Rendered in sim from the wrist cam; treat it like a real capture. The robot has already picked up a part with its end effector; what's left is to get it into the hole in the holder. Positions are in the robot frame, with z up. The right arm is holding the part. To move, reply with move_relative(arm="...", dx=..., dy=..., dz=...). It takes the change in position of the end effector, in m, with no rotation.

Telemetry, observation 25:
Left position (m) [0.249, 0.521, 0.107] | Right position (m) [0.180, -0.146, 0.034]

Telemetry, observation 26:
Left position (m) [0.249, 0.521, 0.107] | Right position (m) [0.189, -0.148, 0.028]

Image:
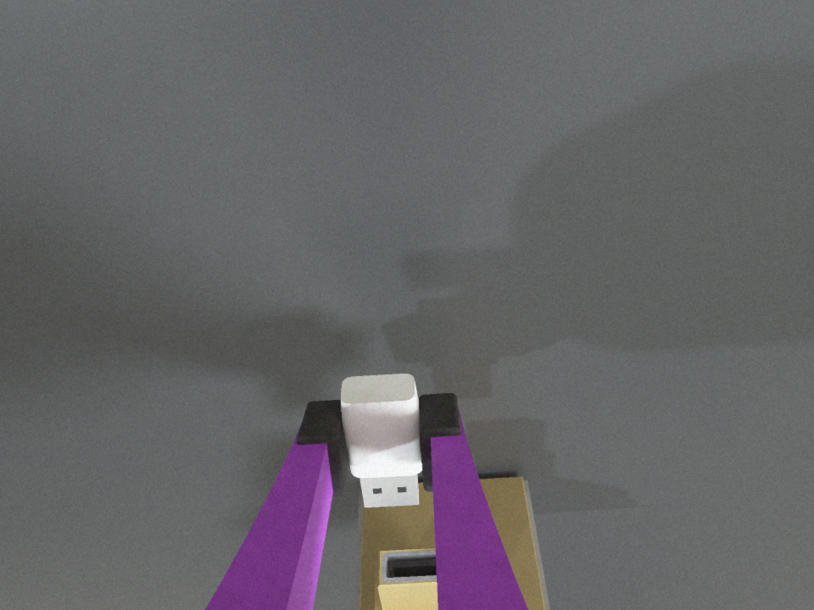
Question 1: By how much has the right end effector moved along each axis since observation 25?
[0.009, -0.002, -0.006]
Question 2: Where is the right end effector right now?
[0.189, -0.148, 0.028]
